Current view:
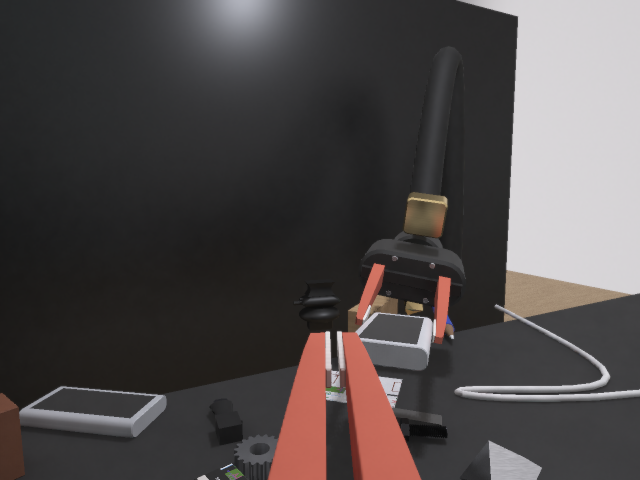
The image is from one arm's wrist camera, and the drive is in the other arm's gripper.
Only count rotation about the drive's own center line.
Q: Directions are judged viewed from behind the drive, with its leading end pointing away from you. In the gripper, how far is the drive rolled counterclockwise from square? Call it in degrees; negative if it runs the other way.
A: -7.2
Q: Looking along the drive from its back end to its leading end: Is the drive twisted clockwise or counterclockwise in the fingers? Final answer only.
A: Clockwise
